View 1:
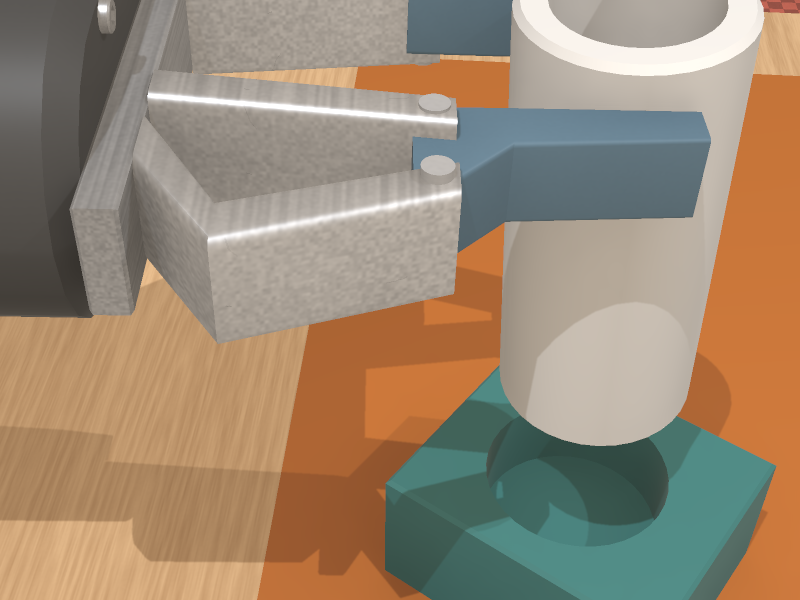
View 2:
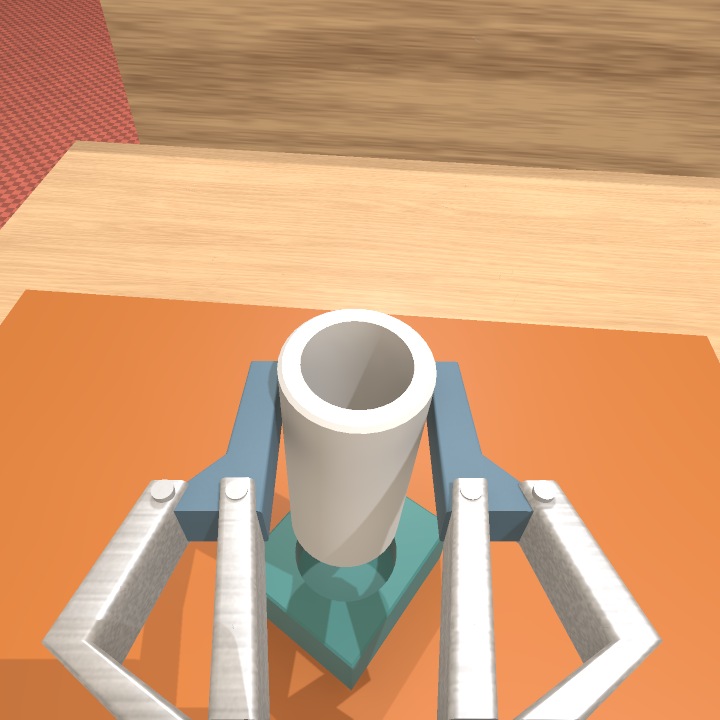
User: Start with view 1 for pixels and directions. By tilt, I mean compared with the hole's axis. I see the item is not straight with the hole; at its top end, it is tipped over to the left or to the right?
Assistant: It is tipped to the left.
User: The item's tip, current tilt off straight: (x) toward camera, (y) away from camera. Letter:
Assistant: y
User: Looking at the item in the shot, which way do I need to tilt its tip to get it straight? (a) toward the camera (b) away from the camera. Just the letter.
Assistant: a
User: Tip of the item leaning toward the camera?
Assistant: No
